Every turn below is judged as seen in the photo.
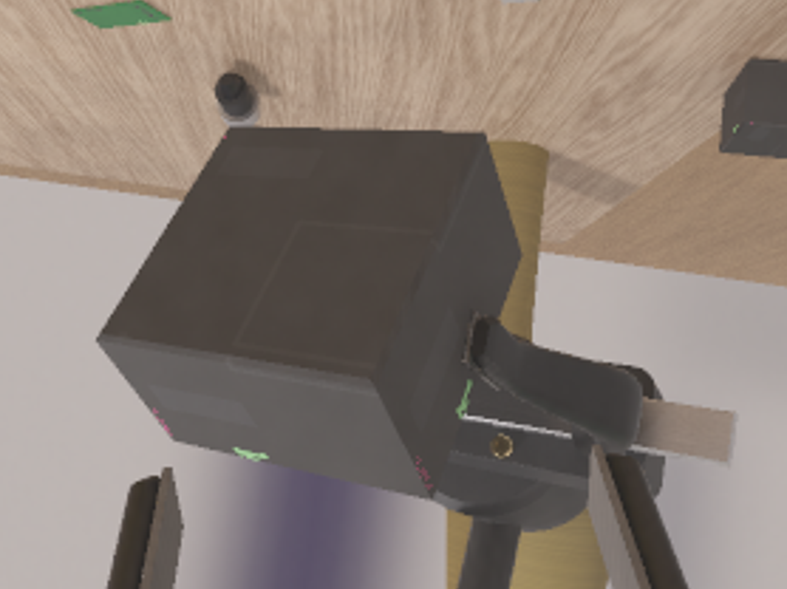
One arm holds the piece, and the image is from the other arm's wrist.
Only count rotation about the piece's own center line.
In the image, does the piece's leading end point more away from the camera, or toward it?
Toward
